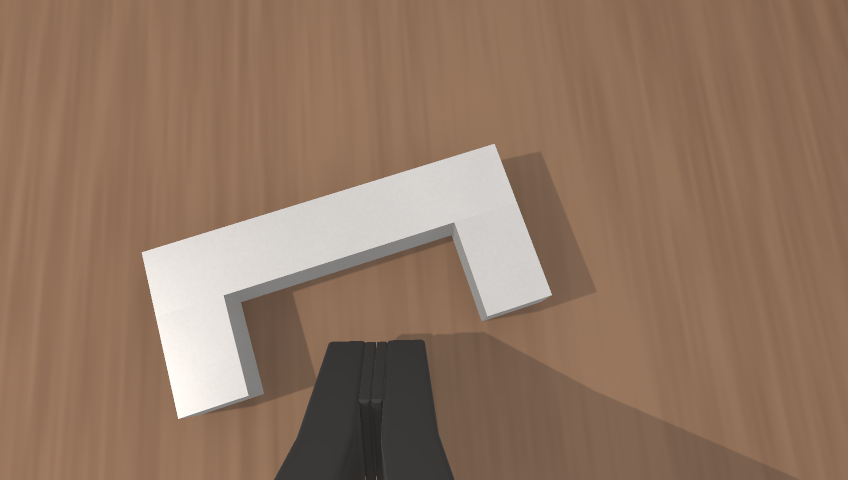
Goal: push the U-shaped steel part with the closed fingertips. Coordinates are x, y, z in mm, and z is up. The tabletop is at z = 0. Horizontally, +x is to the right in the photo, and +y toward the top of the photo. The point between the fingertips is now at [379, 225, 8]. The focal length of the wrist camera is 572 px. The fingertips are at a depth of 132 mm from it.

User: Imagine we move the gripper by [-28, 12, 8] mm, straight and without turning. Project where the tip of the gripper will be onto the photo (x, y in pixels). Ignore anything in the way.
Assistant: [250, 322]

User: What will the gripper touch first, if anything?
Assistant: The U-shaped steel part
